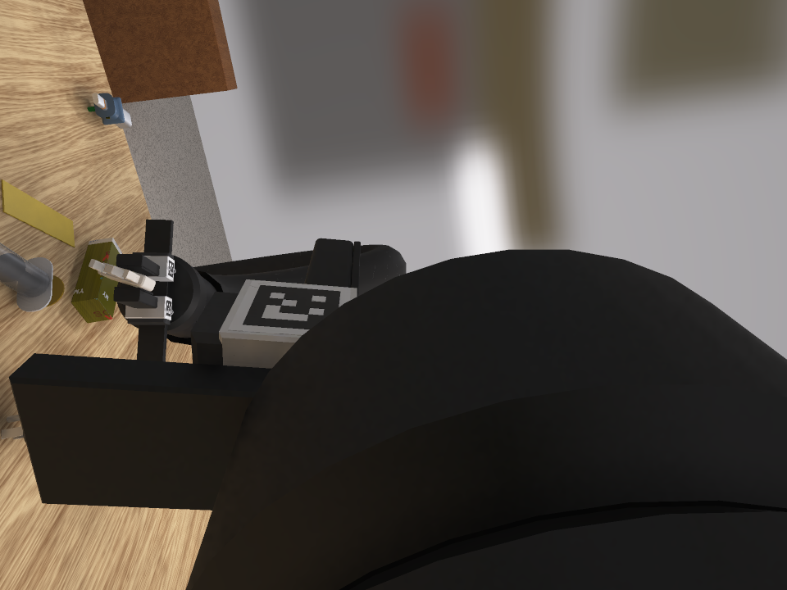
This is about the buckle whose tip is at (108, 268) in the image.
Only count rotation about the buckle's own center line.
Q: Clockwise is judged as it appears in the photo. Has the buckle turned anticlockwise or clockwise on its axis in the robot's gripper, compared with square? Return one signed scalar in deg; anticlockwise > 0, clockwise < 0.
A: -17
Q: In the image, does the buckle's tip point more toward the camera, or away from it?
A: toward
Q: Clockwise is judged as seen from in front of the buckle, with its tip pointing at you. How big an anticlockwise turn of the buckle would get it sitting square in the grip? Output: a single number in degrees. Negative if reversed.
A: 17
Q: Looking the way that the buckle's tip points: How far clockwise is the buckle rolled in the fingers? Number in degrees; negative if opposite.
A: -17
